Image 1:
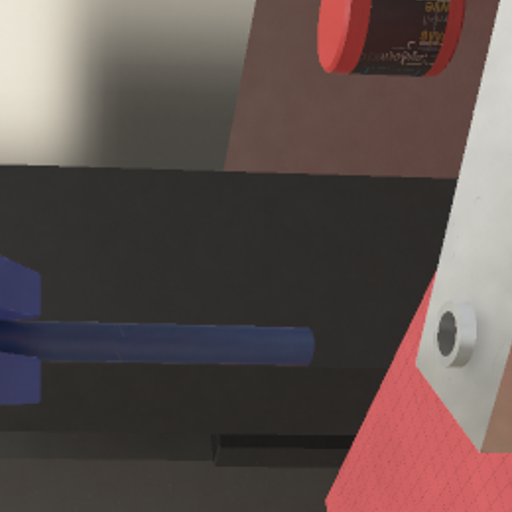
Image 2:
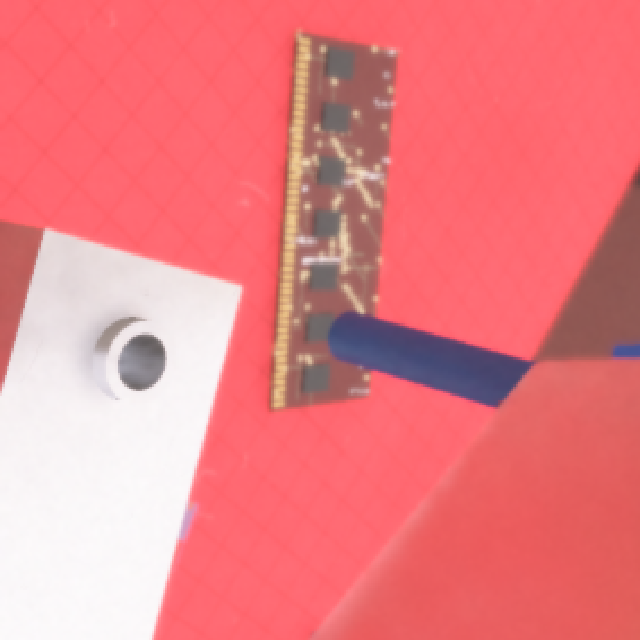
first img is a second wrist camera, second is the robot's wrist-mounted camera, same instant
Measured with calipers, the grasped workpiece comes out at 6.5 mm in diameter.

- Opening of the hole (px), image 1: [446, 333]
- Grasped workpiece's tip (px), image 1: [306, 346]
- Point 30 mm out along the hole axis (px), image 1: [258, 330]
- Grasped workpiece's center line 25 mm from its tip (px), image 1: [166, 343]
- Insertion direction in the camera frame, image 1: [1.00, 0.01, 0.07]
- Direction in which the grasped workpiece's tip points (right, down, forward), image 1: [0.98, 0.00, 0.18]
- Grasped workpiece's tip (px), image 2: [348, 336]
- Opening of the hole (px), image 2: [142, 362]
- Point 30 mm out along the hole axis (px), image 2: [327, 410]
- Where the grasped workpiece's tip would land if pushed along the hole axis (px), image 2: [246, 313]
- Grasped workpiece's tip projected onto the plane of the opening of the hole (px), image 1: [406, 348]
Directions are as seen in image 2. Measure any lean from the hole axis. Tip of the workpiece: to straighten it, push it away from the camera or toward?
Toward
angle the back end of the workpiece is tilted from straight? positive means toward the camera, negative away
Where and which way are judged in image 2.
+6°
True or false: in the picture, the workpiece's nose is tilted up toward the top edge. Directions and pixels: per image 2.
True
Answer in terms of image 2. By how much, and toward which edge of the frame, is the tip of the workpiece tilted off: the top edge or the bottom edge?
3° toward the top edge
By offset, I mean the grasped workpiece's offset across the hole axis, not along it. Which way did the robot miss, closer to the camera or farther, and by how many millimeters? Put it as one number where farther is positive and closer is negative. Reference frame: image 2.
+14 mm
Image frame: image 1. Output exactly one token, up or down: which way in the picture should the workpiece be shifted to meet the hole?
up
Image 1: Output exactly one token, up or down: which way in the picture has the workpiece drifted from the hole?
down
